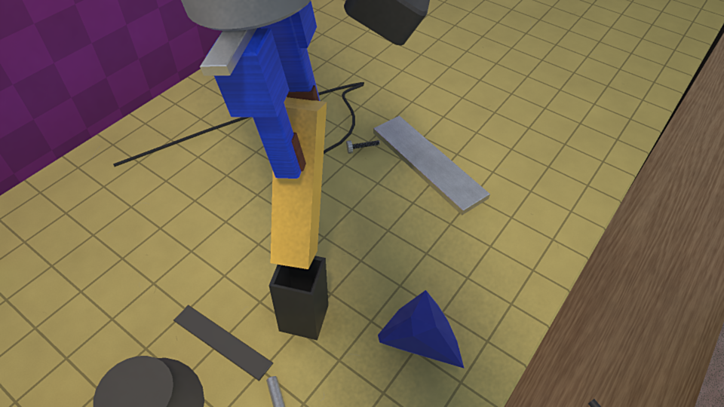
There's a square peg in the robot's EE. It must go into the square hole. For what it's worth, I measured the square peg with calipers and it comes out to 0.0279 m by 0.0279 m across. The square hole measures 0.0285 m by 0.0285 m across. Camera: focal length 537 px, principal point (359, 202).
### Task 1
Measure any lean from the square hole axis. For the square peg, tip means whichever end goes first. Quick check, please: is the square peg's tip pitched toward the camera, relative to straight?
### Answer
Yes

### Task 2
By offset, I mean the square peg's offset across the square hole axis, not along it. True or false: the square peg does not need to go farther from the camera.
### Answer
True

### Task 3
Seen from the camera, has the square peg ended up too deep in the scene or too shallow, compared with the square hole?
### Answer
Too deep

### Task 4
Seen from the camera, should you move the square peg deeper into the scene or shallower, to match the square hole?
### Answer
Shallower

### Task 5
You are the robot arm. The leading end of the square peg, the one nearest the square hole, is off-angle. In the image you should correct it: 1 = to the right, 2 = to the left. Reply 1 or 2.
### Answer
1

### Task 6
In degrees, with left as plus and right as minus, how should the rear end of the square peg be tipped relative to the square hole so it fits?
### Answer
+9°

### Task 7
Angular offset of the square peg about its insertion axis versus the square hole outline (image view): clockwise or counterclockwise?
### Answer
counterclockwise

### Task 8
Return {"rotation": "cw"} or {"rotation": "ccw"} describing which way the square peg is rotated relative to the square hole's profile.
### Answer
{"rotation": "ccw"}
